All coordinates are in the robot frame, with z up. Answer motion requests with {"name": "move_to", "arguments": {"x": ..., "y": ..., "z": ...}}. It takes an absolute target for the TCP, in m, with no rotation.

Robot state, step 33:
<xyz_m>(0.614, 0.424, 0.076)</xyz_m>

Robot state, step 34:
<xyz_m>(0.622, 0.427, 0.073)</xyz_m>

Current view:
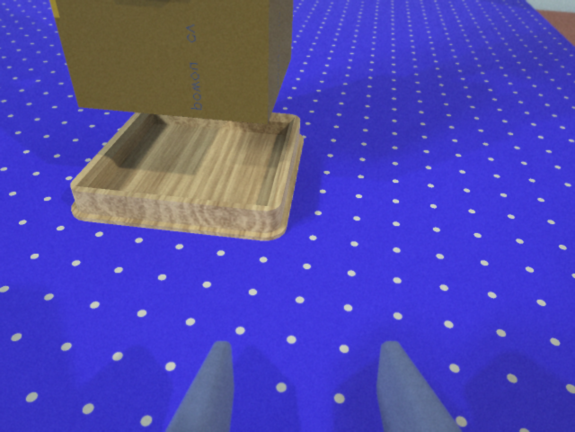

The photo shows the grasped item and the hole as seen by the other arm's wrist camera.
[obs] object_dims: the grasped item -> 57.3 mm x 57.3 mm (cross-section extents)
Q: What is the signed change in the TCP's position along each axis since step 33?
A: (0.008, 0.003, -0.003)
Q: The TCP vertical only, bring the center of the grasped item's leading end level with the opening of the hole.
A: {"name": "move_to", "arguments": {"x": 0.622, "y": 0.427, "z": 0.046}}
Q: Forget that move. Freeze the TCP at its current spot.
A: {"name": "move_to", "arguments": {"x": 0.622, "y": 0.427, "z": 0.073}}
